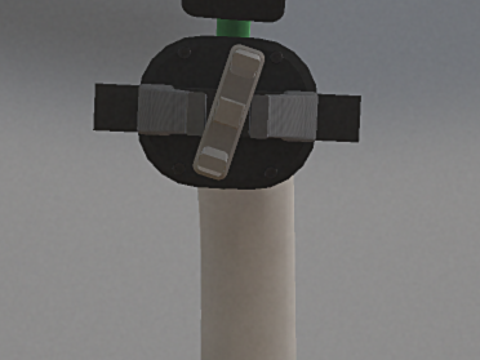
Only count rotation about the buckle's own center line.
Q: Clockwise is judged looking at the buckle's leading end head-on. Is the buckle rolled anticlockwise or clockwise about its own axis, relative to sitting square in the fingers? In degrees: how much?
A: Clockwise, 16°
